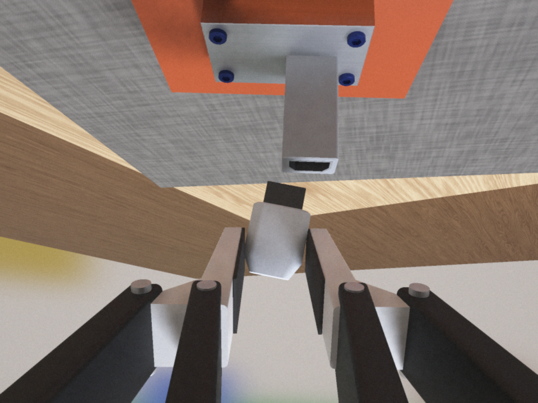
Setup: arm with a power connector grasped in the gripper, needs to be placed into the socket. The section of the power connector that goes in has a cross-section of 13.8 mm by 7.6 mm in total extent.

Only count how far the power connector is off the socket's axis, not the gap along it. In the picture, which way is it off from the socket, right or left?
left
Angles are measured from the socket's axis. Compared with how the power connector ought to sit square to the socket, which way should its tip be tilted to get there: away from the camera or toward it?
Away from the camera
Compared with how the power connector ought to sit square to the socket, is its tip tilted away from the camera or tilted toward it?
Toward it
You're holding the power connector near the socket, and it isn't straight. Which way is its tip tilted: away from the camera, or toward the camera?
toward
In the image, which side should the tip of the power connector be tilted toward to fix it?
Left
